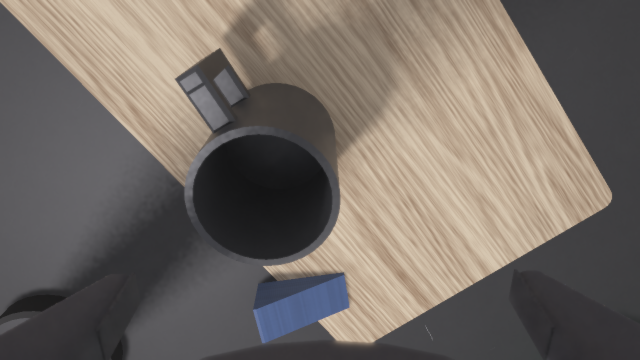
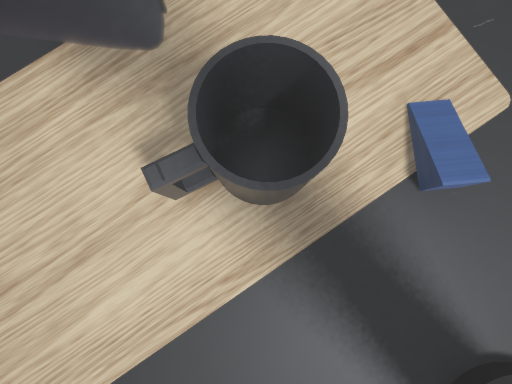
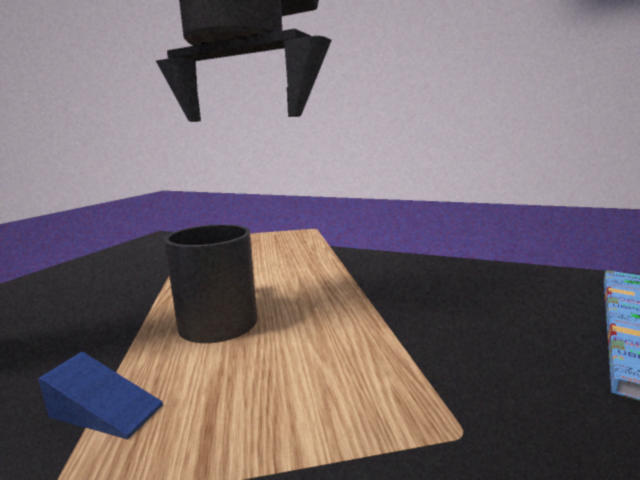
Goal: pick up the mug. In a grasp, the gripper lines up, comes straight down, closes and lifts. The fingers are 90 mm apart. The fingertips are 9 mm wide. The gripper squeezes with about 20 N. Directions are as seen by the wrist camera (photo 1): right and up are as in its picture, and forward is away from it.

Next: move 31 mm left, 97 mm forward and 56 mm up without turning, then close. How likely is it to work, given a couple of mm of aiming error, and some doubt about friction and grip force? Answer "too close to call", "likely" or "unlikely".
likely

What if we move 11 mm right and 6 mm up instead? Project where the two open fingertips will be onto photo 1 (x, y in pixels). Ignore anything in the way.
(184, 262) and (557, 259)

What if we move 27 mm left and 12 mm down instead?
(26, 335) and (397, 332)

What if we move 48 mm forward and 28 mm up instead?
(192, 172) and (453, 170)
